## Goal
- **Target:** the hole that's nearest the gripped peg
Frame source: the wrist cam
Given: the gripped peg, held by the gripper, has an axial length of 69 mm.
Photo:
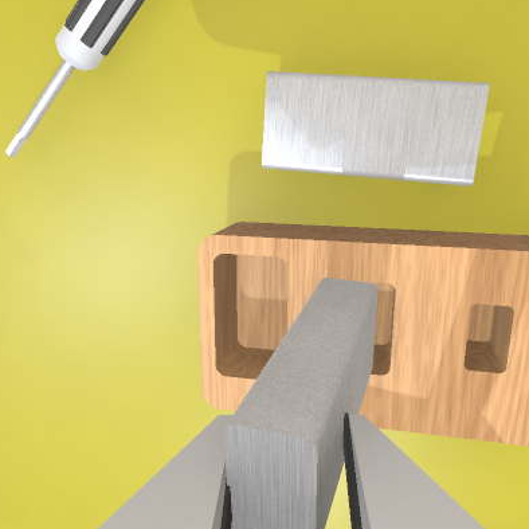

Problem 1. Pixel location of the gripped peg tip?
(346, 326)

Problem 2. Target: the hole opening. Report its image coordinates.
(364, 328)

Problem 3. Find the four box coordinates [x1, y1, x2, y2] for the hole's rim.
[334, 279, 396, 376]

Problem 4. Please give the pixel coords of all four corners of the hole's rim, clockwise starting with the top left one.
(338, 279), (396, 283), (389, 376), (334, 370)

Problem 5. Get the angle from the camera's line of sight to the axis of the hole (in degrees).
21

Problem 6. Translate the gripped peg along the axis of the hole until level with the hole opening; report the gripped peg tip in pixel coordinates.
(348, 316)

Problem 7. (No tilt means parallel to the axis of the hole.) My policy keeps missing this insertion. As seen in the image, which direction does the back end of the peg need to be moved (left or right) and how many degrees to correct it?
Right, 6 degrees

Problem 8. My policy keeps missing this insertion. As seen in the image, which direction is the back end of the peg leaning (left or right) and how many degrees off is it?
Left, 6 degrees

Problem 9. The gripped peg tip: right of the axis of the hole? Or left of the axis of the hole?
Left

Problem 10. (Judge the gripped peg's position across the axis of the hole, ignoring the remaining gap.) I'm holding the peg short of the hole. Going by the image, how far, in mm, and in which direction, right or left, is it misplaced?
5.6 mm, left

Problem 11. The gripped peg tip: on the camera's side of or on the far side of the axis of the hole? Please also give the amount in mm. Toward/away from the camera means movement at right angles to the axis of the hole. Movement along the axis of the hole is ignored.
3.0 mm to the camera's side

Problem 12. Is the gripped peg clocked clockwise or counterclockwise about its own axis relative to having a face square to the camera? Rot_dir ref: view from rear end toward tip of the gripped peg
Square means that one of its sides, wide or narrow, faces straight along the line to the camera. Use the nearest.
Counterclockwise

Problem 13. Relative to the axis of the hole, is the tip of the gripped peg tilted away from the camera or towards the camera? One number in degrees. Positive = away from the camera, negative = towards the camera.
-9

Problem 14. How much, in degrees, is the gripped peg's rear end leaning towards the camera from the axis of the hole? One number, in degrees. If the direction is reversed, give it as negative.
-9

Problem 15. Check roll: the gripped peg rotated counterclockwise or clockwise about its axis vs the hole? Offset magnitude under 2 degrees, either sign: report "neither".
neither
